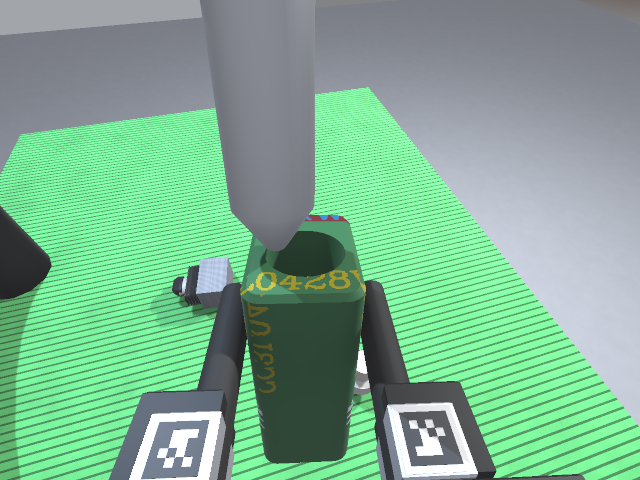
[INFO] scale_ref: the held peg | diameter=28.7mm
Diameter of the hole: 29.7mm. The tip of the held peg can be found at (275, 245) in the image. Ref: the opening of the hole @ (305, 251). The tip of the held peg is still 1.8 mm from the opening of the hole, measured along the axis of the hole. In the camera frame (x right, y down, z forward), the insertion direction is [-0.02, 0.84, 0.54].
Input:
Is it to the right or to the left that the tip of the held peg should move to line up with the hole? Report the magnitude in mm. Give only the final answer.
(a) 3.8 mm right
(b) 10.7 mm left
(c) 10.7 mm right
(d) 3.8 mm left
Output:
c
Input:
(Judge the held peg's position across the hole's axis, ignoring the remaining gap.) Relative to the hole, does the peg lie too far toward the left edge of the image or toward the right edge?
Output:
It lies too far toward the left edge.
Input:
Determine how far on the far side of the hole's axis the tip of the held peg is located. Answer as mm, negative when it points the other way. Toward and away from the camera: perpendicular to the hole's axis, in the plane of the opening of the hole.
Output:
2.0
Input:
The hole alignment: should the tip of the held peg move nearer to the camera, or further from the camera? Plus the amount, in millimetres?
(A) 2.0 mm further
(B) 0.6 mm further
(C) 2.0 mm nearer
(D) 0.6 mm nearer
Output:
C
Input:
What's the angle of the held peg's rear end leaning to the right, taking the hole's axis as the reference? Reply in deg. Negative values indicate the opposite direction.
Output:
0
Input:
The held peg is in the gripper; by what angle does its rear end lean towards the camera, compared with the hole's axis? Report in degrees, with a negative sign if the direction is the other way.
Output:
-1
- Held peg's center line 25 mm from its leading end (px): (271, 182)
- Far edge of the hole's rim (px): (303, 230)
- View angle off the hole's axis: 55°
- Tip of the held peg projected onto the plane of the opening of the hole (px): (276, 249)
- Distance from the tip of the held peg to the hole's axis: 10.9 mm
